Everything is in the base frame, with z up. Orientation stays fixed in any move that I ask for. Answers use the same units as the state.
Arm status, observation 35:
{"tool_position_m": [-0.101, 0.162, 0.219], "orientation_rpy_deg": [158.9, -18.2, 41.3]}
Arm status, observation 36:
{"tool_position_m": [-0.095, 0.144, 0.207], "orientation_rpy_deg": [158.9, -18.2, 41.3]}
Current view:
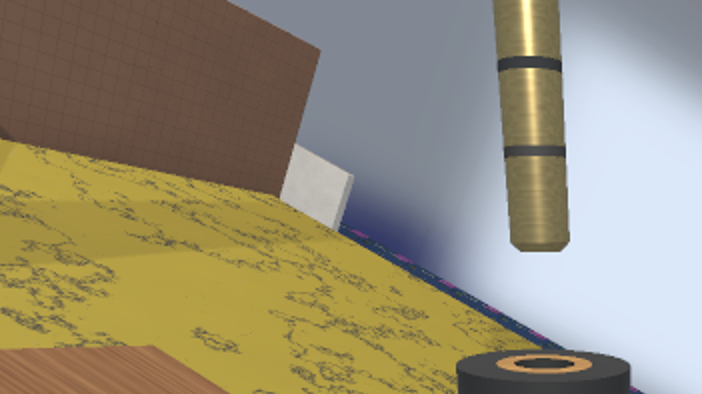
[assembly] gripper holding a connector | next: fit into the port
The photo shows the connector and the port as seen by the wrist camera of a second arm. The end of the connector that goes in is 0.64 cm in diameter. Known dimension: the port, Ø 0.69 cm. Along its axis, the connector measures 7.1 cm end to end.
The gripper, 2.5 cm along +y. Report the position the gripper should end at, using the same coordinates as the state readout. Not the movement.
[-0.095, 0.169, 0.207]
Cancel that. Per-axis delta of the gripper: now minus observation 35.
[0.006, -0.018, -0.012]
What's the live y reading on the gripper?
0.144
